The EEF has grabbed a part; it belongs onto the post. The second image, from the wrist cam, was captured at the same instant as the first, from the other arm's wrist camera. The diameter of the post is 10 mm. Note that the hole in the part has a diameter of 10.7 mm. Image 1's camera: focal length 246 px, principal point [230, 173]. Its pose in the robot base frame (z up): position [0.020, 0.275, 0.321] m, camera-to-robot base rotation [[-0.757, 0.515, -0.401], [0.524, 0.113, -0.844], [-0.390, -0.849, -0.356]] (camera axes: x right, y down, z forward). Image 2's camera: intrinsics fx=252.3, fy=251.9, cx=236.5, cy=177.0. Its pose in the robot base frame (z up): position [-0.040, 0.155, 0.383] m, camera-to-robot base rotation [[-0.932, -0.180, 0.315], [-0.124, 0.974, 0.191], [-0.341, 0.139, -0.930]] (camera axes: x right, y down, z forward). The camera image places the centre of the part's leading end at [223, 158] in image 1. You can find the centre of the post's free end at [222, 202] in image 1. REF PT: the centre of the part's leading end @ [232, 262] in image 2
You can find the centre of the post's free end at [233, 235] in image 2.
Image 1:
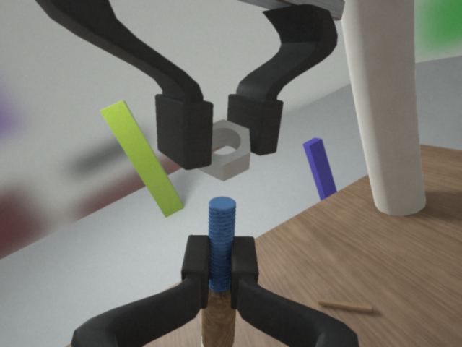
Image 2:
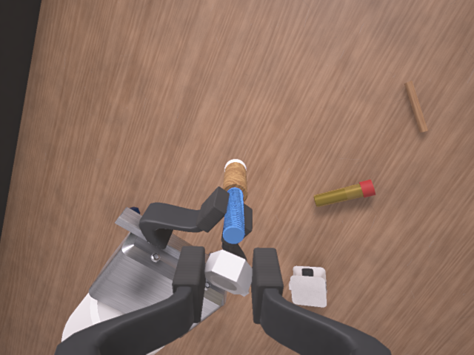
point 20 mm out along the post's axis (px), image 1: [224, 147]
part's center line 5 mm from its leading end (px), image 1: [223, 148]
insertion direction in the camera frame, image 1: [-0.04, 0.92, 0.38]
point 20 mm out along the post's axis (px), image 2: [232, 269]
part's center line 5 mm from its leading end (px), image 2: [227, 274]
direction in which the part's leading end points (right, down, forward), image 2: [0.39, -0.71, 0.59]
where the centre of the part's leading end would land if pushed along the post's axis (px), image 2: [233, 235]
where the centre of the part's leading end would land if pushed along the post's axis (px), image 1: [222, 202]

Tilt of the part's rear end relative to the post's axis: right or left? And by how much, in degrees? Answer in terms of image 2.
left, 21.7°

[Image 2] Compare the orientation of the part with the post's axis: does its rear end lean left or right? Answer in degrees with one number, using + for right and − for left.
-21.7

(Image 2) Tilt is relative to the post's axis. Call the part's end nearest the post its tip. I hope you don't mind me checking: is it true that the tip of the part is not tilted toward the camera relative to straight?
No
